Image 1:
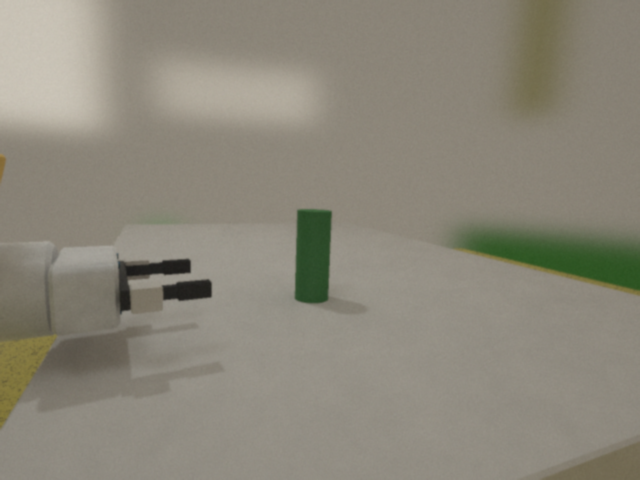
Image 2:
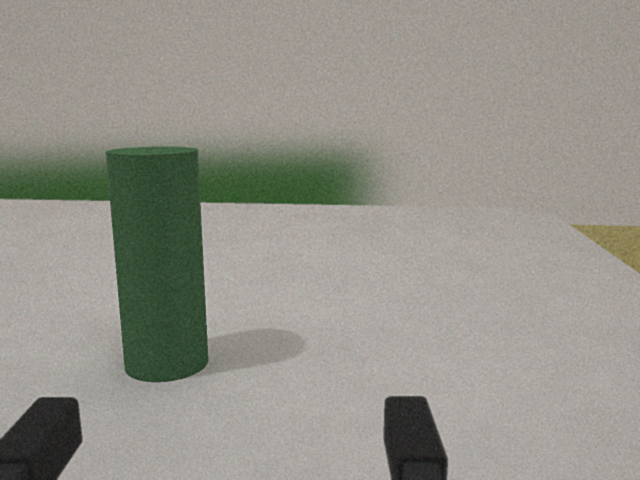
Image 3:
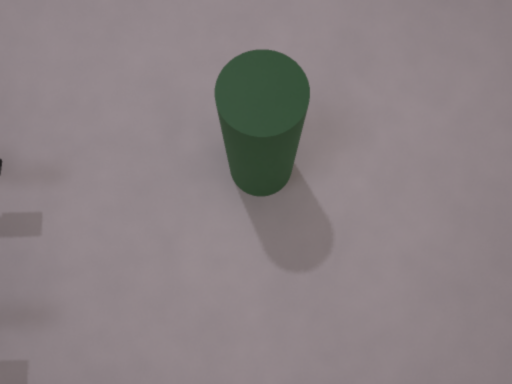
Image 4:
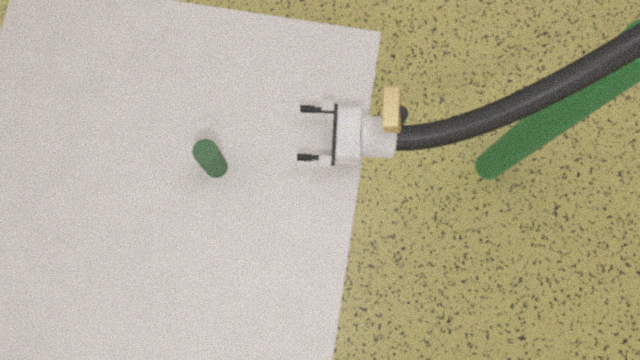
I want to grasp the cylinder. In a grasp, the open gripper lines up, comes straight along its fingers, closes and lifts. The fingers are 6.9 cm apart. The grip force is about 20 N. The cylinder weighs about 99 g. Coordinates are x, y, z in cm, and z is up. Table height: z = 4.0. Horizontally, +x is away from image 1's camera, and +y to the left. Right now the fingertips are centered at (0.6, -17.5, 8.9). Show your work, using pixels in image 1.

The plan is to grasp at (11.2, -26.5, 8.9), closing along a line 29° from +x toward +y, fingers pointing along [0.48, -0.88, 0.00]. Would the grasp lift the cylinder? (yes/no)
Open fingertips: (297, 249) and (327, 261)
Their height above the table: 4.9 cm
Way in: clear.
The fingers overlap it by 1.7 cm from their tips.
Width at the pads: 3.6 cm
Once gripped, the pads press on it about 10° from head-on.
Weight: about 99 g
Center of mass: (313, 255)
The pads can hold that.
Answer: yes
